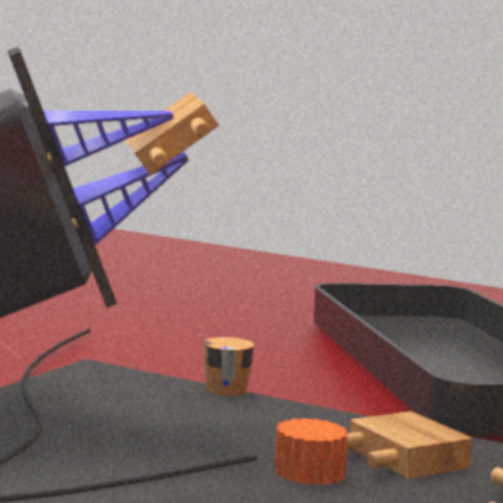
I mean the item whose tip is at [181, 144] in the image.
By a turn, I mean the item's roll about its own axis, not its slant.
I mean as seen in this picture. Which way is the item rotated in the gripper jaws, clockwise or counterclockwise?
counterclockwise
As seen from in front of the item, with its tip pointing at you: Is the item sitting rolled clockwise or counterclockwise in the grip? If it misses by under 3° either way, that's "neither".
counterclockwise
